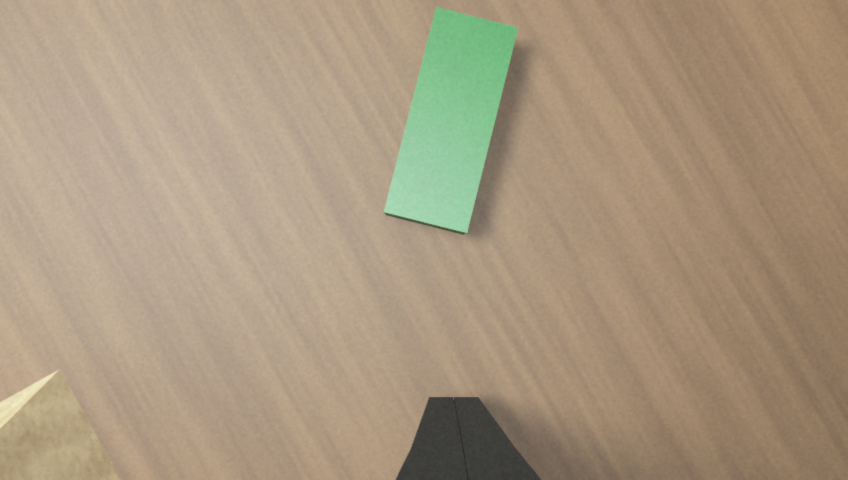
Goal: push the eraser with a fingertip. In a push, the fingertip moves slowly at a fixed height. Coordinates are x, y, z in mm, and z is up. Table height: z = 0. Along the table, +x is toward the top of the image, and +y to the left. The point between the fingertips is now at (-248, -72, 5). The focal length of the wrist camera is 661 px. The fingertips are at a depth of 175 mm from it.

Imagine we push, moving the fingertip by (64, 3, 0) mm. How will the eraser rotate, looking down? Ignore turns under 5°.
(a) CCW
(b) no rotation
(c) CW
b
